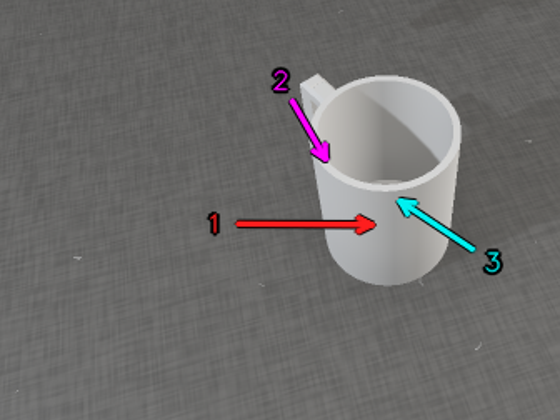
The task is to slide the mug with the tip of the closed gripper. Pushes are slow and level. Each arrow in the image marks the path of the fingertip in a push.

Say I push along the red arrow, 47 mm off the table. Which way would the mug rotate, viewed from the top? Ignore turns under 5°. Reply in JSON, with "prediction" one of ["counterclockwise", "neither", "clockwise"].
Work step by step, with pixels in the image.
The push goes from [238, 223] to [371, 224].
In the image, it goes mostly right.
The center of mass is at [378, 182]. Projected to the push's height, it's at [378, 173].
The push's line passes below the center of mass.
Pushing right, below the center of mass, turns it counterclockwise.
Answer: {"prediction": "counterclockwise"}
